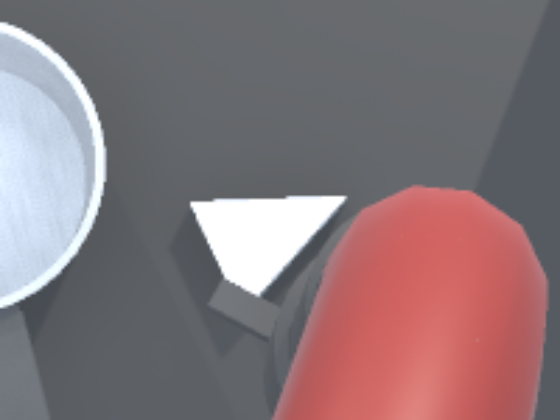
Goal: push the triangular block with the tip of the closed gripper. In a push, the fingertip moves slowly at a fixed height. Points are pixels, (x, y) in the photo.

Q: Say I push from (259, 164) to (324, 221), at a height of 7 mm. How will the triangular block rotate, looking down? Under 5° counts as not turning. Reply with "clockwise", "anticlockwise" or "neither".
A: clockwise
